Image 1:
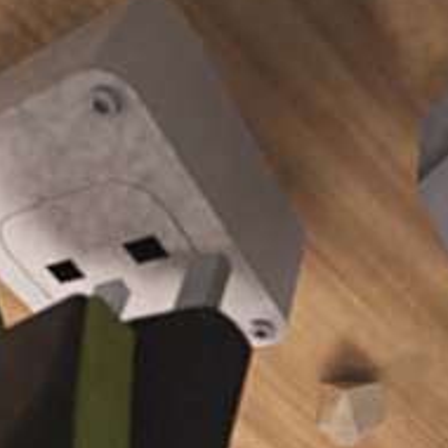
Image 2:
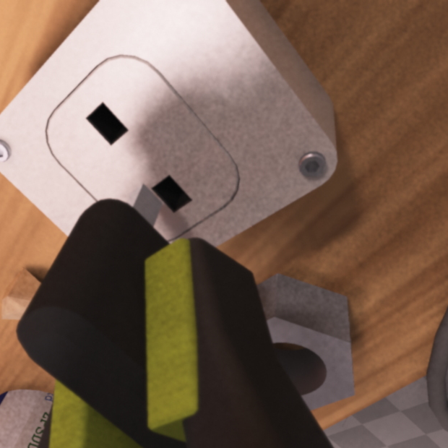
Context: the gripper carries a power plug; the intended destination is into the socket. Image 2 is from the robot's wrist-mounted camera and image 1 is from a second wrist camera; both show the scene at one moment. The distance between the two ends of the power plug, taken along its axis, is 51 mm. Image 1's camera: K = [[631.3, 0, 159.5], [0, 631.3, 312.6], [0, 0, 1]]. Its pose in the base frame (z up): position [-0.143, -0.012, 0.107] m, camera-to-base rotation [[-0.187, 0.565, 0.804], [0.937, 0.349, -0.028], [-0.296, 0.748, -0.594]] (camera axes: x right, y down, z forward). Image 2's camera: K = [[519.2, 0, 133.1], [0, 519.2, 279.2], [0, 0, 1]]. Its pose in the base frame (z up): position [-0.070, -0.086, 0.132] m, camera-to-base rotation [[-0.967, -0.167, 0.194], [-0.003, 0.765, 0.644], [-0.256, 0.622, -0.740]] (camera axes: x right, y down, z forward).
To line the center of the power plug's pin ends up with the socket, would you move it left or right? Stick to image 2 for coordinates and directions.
Left
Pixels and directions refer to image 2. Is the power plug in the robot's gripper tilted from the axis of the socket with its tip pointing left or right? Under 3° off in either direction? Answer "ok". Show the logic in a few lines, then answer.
Tip at (179, 229)
50 mm back along its center line: (126, 405)
If it were straight, that would be at (119, 402)
The difference has a component of 7.0 px right
At about 6.24 px/mm, that's 7.0 / 6.24 = 1.1 mm
Its back end leans asin(1.1 / 50) = 1° that way, so its tip points left
Answer: ok
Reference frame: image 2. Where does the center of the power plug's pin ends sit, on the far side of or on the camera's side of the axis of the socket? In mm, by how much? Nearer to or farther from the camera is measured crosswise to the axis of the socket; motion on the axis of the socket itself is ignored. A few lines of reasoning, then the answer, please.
Image 2: tip at (179, 229), socket at (140, 160)
Image 1: tip at (160, 274), socket at (103, 261)
Let g be the gap along the axis, d the offset away from image 2's camera, and s the offset to the right in image 2
s ≈ 14.7 mm
In image 2 it looks 9.3 mm out along the axis: 0.5 g + 0.86 d - 0.1 s = 9.3
In image 1 it looks -2.6 mm out along the axis: 0.78 g + 0.09 d - 0.62 s = -2.6
Solving: g = 7.4 mm, d = 8.2 mm
Answer: 8.2 mm to the far side
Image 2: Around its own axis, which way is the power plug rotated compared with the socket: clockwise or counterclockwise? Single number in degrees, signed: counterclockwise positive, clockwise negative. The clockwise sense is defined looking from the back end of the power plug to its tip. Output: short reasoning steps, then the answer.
Across its tip, its midline runs from (137, 186) to (218, 269)
Matched to the socket, that would run from (137, 186) to (218, 269)
So it's rolled about 0°
Answer: 0
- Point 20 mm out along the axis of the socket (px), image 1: (65, 337)
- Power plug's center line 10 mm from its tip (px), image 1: (144, 315)
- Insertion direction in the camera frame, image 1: [0.30, -0.75, 0.59]
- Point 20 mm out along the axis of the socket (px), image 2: (115, 205)
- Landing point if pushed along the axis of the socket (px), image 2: (185, 213)
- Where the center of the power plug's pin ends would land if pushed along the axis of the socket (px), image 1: (172, 246)
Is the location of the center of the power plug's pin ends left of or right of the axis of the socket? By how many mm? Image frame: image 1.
11.0 mm right
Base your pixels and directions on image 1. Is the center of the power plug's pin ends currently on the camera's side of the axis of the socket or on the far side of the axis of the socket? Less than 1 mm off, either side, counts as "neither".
Camera's side
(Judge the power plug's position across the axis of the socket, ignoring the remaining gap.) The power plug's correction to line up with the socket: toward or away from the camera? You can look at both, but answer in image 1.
Away
